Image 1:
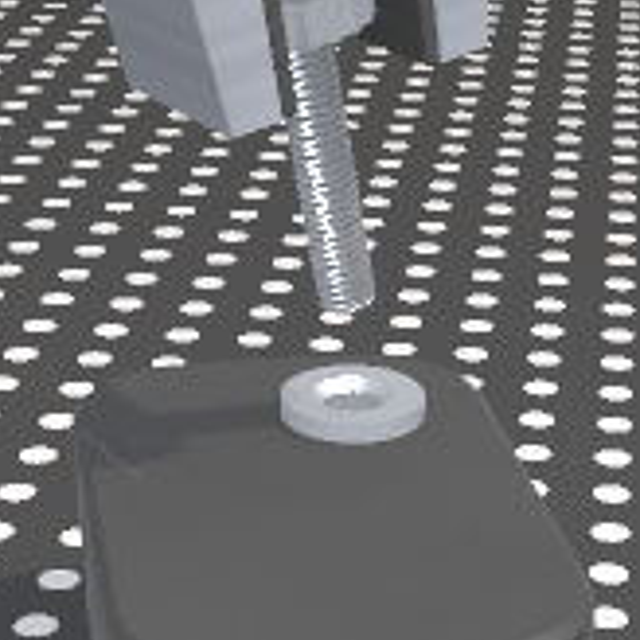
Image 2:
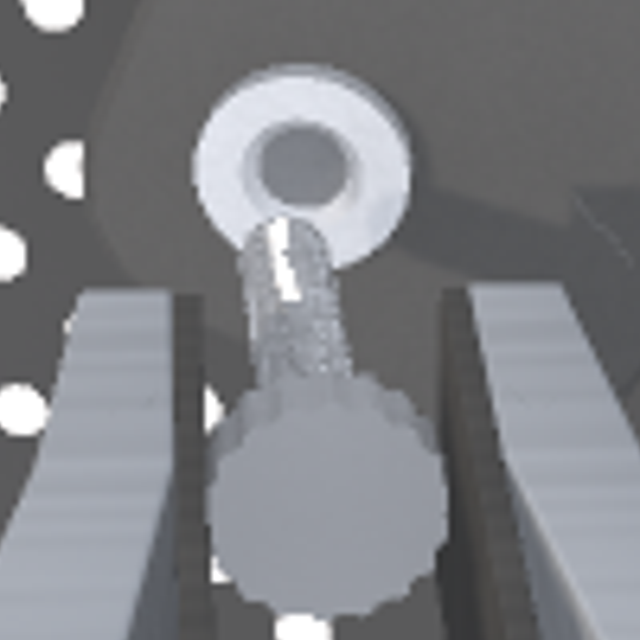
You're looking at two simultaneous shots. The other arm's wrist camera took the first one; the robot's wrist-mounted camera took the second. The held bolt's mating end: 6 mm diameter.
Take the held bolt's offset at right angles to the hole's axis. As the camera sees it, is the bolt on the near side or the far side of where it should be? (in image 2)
the far side

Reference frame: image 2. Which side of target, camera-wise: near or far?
Far.

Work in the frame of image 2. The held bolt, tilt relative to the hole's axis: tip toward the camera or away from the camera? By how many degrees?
3 deg away

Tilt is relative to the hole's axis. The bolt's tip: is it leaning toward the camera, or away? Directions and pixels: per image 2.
away

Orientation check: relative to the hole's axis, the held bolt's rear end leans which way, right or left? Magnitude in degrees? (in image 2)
11 deg right
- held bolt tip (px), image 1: x=347, y=300
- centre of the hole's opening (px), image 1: x=352, y=393
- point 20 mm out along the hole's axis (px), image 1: x=353, y=204
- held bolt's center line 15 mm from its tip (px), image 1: x=323, y=160
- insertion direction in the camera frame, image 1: [-0.04, 0.83, 0.56]
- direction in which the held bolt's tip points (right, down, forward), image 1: [0.12, 0.75, 0.65]
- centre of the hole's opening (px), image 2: x=301, y=175
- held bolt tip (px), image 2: x=284, y=253
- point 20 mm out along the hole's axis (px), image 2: x=264, y=312
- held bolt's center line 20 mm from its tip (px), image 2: x=309, y=402
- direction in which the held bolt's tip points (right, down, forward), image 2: [-0.03, -0.40, 0.92]
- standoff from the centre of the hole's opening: 9.8 mm
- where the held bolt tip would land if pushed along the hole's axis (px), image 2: x=301, y=188
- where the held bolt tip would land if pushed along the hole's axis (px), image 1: x=347, y=390

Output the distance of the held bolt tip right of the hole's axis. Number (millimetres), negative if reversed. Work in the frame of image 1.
-0.6
